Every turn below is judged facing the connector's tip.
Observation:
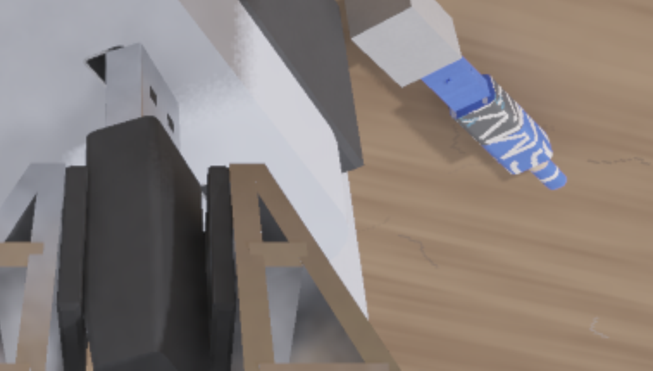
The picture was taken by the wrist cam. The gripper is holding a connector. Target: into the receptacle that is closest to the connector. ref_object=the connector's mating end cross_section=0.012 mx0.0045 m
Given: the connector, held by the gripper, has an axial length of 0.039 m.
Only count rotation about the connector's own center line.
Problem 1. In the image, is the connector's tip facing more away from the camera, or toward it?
Away
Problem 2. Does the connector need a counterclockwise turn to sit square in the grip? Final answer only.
Yes
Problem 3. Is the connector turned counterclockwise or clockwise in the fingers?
Clockwise
